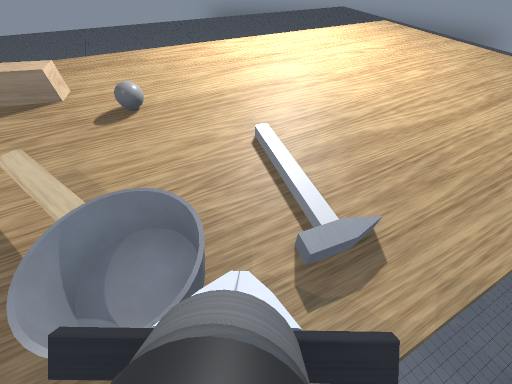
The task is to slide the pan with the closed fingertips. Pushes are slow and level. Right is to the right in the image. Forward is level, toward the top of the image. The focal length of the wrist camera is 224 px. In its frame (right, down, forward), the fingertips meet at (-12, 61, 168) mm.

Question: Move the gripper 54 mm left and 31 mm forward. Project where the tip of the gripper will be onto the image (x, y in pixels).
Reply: (176, 236)

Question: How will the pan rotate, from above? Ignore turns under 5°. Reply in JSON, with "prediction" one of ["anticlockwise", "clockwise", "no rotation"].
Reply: {"prediction": "anticlockwise"}
